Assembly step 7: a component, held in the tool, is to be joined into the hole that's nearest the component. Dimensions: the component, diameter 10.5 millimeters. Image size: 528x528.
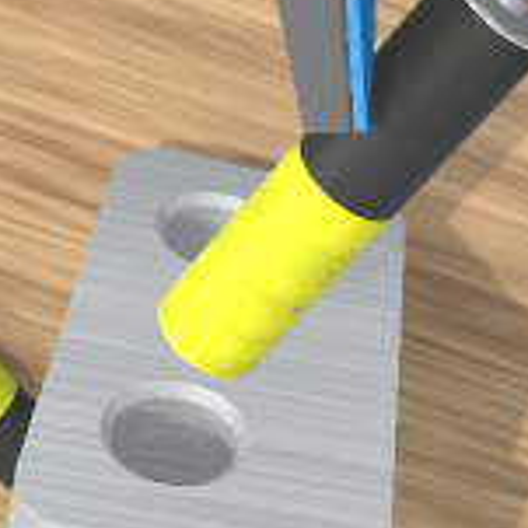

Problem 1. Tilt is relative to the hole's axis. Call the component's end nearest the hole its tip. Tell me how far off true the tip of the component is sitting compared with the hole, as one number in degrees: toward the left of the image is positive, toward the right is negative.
24°
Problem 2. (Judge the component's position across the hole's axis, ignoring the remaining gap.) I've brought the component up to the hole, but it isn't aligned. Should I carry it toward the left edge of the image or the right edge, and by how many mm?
The left edge, 0.7 mm
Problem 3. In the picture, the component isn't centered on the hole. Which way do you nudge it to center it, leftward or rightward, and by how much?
Leftward, 0.7 mm
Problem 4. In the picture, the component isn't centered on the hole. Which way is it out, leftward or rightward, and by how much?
Rightward, 0.7 mm
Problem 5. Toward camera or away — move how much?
0.8 mm toward the camera.
